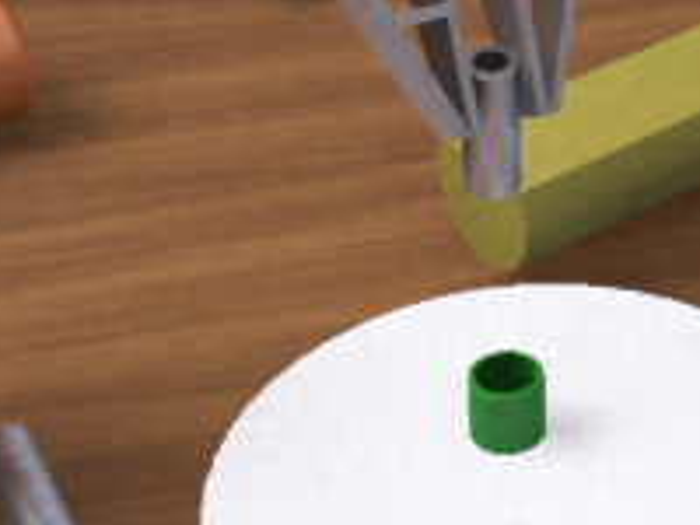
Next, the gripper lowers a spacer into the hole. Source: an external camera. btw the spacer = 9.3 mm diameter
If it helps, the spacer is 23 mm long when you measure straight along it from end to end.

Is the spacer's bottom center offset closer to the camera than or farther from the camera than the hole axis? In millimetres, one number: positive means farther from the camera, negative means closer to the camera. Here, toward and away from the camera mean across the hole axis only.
3
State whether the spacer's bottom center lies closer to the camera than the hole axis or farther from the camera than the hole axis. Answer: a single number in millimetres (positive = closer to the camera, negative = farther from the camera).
-3
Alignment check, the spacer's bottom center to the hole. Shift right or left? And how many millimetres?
1 mm right
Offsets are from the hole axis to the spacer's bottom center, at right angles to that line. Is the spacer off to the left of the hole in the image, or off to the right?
It's off to the left.
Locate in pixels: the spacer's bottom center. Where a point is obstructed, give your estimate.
(491, 182)
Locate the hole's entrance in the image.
(505, 373)
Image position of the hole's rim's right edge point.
(537, 371)
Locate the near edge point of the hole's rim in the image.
(506, 394)
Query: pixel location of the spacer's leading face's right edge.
(521, 181)
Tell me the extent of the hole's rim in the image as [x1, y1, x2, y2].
[474, 353, 537, 393]
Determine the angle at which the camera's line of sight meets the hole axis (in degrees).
50
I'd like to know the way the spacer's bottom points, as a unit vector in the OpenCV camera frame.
[-0.06, 0.87, 0.48]
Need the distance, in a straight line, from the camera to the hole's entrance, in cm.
54.3 cm
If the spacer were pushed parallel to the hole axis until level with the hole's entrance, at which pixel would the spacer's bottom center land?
(498, 363)
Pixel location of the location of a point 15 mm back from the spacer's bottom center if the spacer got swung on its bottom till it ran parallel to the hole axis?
(488, 103)
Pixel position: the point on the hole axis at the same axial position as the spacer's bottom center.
(498, 192)
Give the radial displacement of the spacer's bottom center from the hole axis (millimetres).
3
